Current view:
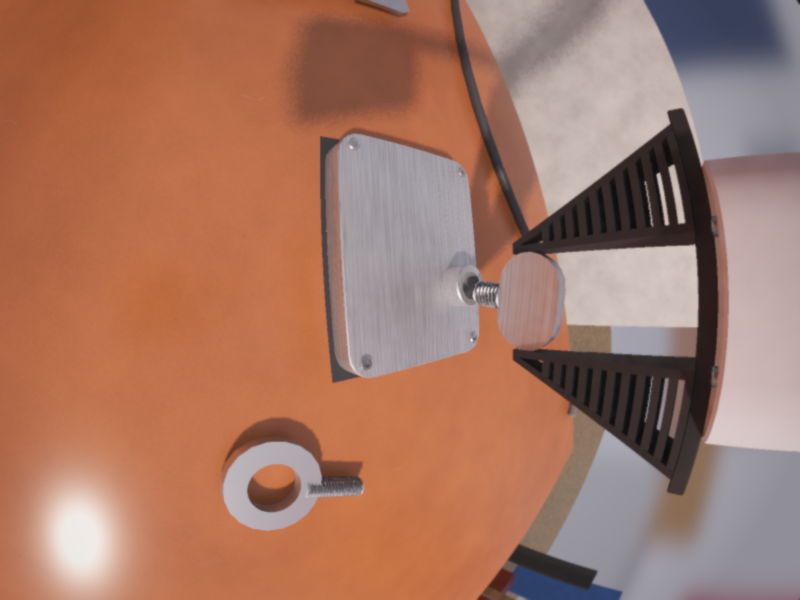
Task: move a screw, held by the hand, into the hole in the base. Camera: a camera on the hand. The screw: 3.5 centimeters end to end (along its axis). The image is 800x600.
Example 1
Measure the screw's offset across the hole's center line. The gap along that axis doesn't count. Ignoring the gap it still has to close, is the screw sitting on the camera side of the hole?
No
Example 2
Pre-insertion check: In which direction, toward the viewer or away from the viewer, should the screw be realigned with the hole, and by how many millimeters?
Toward the viewer, 4.2 mm
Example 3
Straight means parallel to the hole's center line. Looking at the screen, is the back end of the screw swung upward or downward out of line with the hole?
downward
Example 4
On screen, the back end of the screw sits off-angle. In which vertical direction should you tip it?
Up
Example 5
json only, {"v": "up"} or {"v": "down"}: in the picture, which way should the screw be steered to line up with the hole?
{"v": "up"}
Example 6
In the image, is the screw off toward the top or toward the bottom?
Bottom
